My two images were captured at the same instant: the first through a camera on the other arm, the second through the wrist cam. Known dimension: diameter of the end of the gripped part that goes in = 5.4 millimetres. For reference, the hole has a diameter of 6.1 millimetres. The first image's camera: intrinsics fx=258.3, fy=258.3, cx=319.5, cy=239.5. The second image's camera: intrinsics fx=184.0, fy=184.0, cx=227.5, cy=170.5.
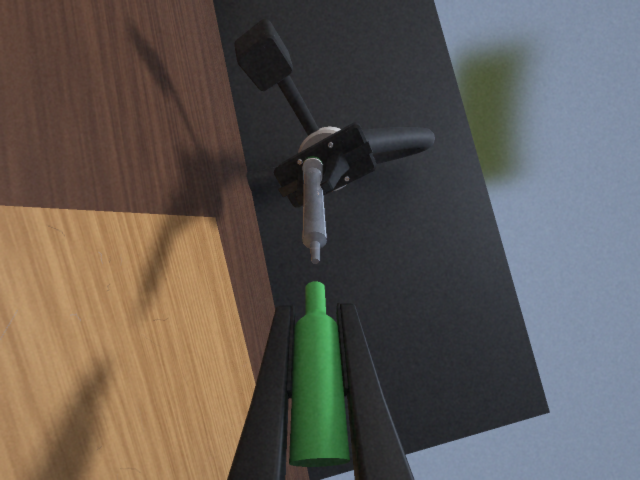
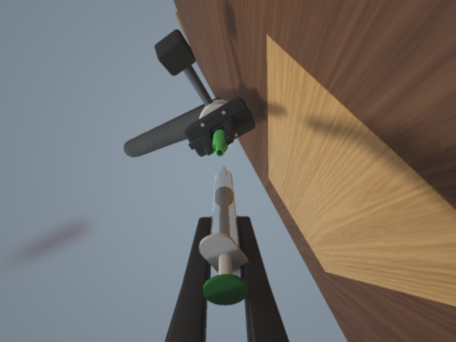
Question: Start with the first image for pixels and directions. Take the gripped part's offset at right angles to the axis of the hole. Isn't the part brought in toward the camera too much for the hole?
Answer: No

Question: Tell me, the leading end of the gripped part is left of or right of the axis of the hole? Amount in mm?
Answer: 0 mm

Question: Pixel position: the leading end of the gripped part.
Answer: (315, 261)

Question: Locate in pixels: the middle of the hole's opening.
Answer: (315, 286)

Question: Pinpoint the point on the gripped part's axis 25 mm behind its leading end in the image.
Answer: (314, 231)

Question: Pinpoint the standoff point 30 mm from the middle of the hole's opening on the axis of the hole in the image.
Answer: (313, 241)

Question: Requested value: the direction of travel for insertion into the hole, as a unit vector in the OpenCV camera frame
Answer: [0.03, 0.68, -0.73]

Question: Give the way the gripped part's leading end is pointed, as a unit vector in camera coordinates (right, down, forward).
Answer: [0.03, 0.68, -0.73]

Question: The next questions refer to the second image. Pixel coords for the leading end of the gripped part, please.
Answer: (223, 168)

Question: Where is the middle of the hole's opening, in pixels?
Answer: (219, 152)

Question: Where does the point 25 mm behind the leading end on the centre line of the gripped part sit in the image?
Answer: (223, 182)

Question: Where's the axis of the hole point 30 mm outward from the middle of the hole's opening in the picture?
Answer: (219, 165)

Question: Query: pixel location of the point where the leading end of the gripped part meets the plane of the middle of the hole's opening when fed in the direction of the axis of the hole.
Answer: (223, 159)

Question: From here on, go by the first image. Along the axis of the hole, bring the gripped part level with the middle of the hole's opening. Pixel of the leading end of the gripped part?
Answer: (316, 296)

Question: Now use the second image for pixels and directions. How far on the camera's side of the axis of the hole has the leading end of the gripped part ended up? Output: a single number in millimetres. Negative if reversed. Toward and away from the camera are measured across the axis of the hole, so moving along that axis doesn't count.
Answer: -7

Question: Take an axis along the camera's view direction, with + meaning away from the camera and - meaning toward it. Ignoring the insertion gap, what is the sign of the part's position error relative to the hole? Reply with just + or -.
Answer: +
